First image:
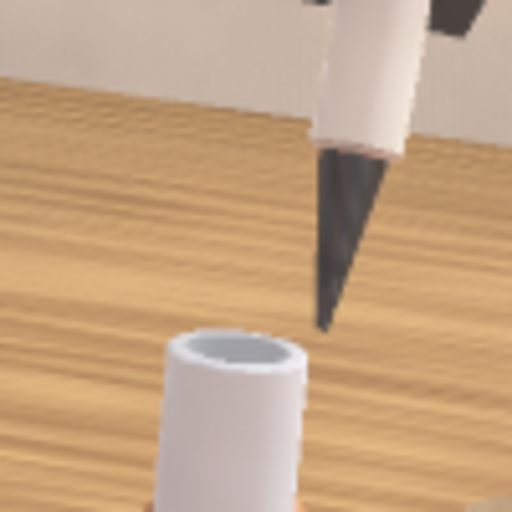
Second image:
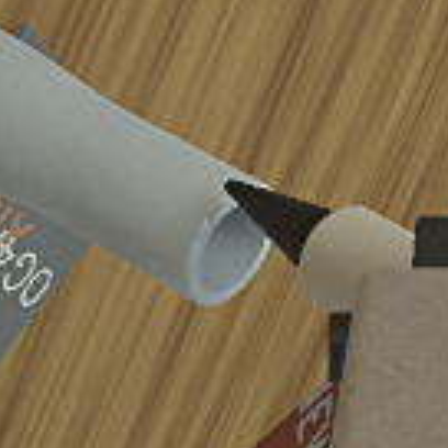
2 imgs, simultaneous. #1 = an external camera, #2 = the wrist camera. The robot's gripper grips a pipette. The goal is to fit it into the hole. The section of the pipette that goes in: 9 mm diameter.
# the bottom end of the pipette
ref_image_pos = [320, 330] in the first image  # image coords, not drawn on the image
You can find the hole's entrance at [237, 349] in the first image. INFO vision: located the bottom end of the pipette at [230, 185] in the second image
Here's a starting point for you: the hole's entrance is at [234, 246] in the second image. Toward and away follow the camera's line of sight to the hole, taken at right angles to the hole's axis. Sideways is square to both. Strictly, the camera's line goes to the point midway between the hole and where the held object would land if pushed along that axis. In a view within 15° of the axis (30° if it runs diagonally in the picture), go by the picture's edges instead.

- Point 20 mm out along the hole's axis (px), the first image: [252, 193]
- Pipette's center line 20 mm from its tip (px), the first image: [350, 175]
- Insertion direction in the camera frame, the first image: [-0.07, 0.97, 0.21]
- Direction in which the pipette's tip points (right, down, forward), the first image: [-0.20, 0.97, -0.11]
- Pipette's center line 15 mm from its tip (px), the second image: [300, 229]
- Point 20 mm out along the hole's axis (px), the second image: [358, 315]
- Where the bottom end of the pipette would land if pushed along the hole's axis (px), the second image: [221, 180]
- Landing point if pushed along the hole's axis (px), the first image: [319, 341]

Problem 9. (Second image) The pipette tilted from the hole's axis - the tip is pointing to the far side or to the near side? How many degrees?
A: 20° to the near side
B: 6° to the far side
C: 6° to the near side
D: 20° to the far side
D

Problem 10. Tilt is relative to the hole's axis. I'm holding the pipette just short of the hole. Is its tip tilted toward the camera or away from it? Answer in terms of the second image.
Away from the camera.

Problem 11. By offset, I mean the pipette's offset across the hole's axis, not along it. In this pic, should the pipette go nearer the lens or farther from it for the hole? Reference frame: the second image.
Farther

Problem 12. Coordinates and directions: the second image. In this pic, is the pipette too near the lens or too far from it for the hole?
Too near

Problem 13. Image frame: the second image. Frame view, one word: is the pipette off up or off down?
up

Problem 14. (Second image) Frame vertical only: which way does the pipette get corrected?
Toward the bottom
